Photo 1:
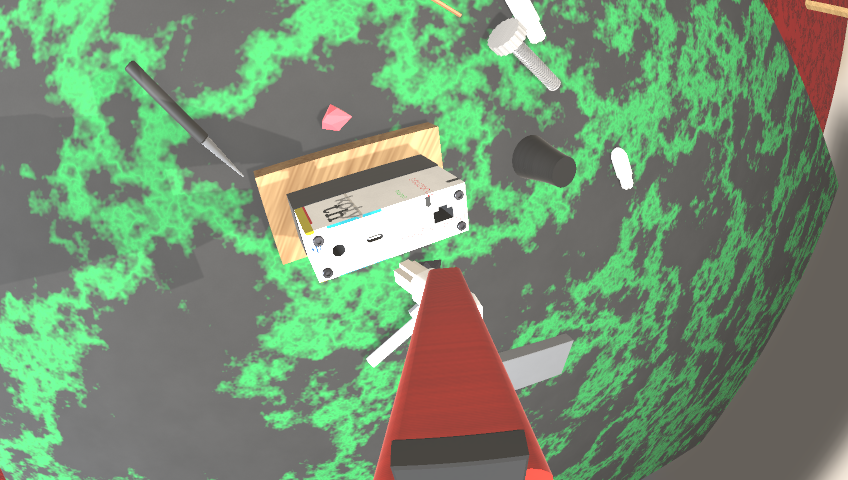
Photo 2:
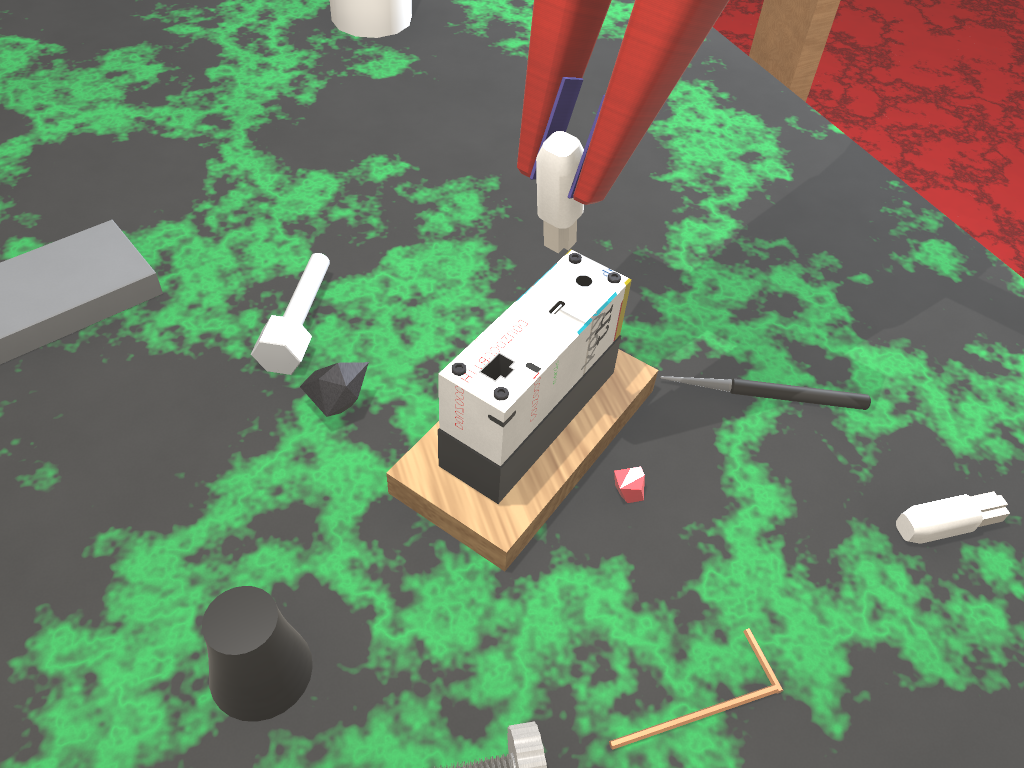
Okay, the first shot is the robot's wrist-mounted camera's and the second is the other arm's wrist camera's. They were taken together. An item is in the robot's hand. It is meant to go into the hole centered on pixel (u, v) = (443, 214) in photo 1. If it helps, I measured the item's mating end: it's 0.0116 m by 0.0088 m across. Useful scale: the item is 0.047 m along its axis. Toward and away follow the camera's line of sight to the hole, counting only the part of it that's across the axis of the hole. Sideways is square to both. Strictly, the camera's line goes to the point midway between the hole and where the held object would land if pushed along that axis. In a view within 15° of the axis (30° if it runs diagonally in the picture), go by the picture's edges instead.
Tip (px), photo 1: x=405, y=271
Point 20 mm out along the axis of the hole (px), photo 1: x=461, y=229
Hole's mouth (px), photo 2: x=497, y=366
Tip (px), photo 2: x=560, y=240
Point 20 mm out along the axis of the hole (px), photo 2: x=499, y=329
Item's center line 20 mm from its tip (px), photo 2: x=560, y=202
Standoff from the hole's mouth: 36 mm
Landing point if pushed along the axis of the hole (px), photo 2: x=552, y=308
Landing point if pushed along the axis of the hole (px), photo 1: x=378, y=238
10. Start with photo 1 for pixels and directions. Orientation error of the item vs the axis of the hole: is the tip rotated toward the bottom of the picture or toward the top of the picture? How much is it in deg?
10 degrees down
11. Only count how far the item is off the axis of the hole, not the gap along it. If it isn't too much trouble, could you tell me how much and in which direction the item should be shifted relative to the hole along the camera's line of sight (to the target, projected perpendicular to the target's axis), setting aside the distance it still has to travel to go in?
19 mm away from the camera
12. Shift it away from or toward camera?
Away
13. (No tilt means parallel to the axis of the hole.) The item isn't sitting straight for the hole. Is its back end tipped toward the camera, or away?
Away
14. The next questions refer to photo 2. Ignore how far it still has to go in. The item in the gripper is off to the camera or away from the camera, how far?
Away from the camera, 34 mm.
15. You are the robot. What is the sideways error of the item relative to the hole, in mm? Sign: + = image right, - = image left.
+19 mm
